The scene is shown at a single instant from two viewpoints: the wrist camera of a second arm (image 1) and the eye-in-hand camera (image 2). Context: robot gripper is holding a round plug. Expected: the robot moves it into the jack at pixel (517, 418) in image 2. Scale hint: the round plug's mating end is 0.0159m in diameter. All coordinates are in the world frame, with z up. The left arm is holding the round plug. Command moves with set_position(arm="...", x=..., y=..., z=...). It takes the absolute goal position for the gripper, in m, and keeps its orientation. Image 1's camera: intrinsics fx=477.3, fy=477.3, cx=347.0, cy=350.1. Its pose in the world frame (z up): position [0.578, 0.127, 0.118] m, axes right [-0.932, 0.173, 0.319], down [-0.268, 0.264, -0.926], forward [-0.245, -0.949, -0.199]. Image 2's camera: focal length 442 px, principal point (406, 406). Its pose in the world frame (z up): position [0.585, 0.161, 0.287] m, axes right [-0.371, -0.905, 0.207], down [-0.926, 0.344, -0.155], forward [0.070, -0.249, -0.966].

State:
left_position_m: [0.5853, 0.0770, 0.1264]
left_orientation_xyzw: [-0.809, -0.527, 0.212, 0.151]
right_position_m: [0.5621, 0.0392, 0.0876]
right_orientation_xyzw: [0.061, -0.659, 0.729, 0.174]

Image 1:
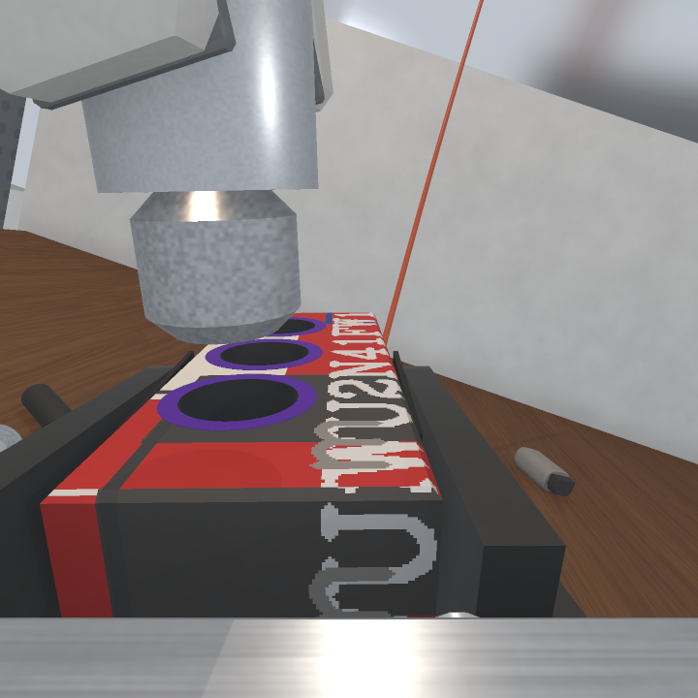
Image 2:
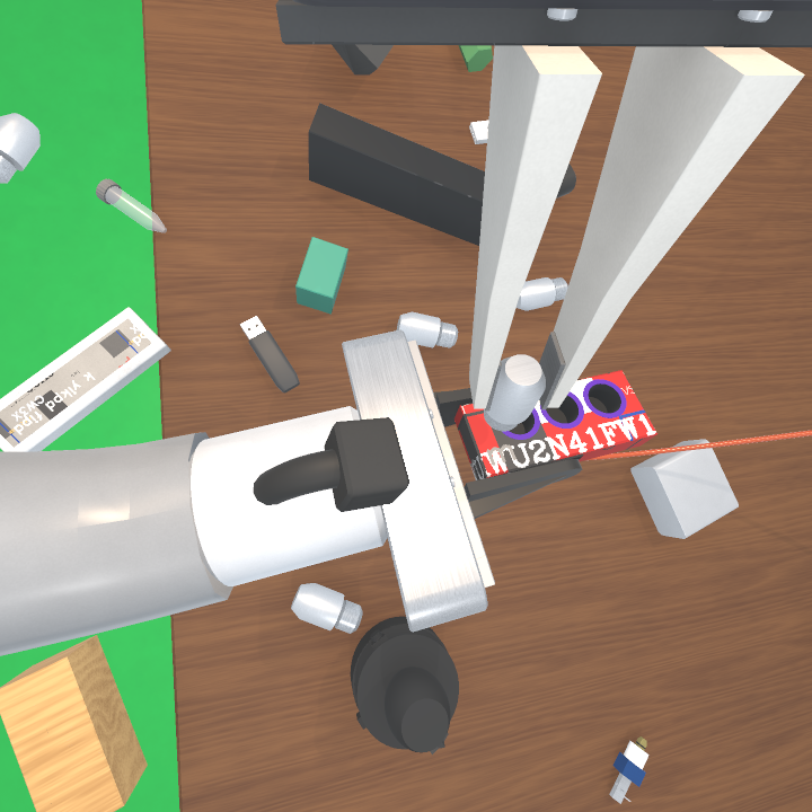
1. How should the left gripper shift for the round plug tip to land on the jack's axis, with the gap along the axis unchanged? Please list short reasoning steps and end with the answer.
Now at [0.5853, 0.0770, 0.1264]
Move by [0.0001, -0.0136, -0.0001]
x: 0.5853 + 0.0001 = 0.5854
y: 0.0770 - 0.0136 = 0.0634
z: 0.1264 - 0.0001 = 0.1263
So: set_position(arm="left", x=0.5854, y=0.0634, z=0.1263)
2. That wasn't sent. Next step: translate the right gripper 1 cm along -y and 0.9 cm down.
set_position(arm="right", x=0.5621, y=0.0292, z=0.0786)
